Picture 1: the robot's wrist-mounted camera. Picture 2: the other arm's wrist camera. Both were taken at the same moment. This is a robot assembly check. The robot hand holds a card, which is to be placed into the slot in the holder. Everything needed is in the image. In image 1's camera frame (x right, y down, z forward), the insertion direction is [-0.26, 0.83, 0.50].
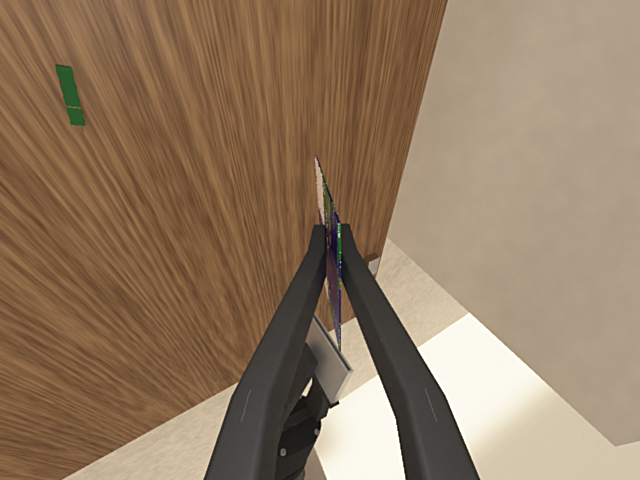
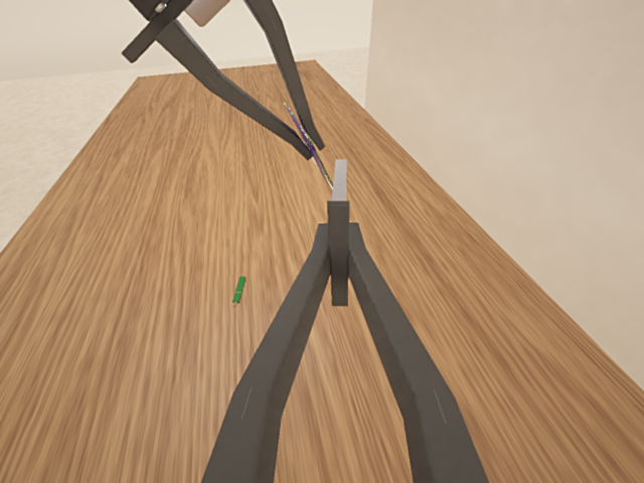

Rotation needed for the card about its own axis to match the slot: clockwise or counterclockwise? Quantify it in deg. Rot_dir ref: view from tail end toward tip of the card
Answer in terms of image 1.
21° counterclockwise
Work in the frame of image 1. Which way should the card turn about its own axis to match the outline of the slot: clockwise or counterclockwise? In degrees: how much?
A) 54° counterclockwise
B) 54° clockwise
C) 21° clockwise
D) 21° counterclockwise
D
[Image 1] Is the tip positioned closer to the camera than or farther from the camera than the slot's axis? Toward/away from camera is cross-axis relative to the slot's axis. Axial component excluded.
Closer
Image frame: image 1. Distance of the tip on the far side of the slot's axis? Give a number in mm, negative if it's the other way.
-7.2
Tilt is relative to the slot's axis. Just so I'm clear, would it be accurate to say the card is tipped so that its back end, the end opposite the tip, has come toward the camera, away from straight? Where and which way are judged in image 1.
Yes
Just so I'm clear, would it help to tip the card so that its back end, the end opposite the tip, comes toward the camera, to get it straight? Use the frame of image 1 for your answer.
No
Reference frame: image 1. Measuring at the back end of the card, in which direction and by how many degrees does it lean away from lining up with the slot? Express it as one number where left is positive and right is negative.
+14°
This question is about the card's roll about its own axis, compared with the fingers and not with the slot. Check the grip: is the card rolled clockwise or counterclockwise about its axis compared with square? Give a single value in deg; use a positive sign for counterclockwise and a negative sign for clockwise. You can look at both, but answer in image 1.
10
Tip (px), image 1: [330, 309]
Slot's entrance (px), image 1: [326, 334]
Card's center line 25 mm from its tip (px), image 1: [329, 282]
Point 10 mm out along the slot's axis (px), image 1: [330, 324]
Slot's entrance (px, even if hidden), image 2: [341, 211]
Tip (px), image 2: [330, 180]
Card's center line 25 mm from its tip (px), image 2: [319, 163]
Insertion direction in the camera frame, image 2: [-0.08, 0.66, -0.74]
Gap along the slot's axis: 29.5 mm
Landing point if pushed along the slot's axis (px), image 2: [326, 208]
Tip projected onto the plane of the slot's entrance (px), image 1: [318, 340]
